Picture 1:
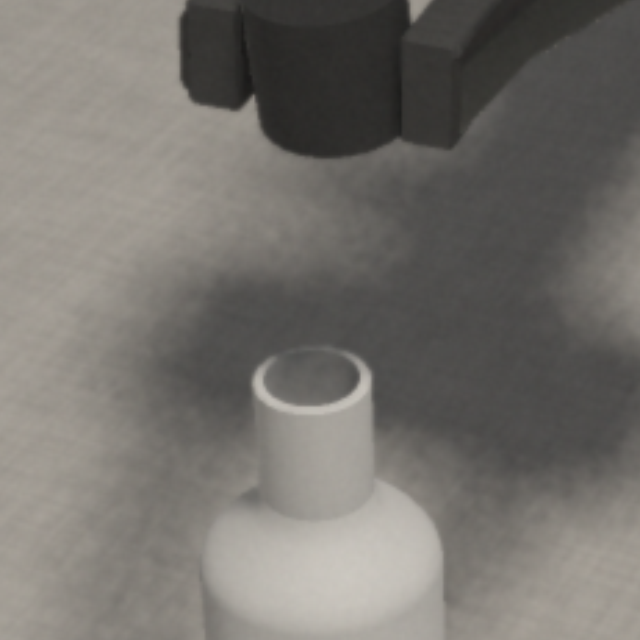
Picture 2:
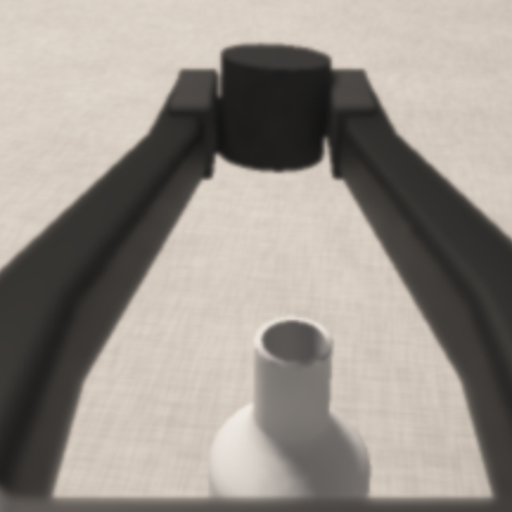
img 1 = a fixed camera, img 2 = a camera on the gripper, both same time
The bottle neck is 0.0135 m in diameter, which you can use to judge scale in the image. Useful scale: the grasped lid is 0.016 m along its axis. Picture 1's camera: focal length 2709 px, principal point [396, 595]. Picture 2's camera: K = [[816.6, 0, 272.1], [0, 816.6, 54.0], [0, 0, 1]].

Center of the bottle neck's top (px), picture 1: [311, 378]
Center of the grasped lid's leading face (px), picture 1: [339, 113]
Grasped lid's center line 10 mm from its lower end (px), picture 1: [328, 30]
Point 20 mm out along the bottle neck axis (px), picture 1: [303, 226]
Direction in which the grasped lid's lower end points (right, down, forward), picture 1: [0.10, 0.72, 0.69]
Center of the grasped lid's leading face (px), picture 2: [269, 153]
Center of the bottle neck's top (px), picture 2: [293, 340]
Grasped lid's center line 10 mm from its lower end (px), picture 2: [274, 91]
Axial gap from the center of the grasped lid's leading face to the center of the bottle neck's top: 34.7 mm
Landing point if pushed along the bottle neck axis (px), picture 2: [265, 339]
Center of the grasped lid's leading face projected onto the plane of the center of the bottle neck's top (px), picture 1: [350, 386]
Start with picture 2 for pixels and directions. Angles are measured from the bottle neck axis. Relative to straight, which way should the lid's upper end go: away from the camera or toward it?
Its upper end should go toward the camera.
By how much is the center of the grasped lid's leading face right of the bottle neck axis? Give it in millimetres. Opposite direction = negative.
-4.8
